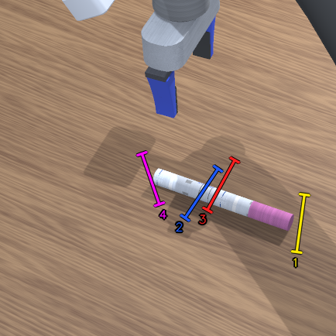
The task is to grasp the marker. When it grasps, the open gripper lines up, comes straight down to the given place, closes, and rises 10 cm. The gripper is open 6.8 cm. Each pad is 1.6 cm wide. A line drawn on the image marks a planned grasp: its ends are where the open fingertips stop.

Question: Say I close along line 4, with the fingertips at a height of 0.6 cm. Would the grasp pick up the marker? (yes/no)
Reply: no
